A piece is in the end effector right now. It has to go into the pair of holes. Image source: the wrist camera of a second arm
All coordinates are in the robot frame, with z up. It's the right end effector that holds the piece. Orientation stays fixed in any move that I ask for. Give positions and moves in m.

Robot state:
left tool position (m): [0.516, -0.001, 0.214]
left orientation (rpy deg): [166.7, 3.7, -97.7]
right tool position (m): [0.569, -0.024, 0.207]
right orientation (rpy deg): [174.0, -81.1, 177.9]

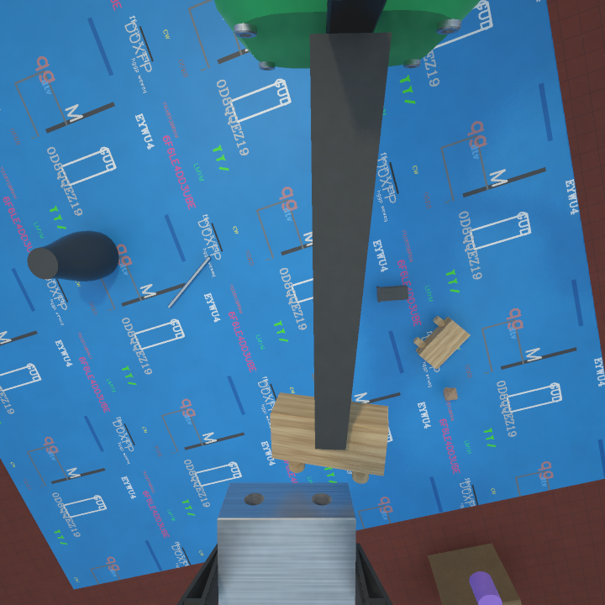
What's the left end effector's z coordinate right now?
0.214
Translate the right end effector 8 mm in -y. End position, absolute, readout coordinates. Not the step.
[0.569, -0.032, 0.207]
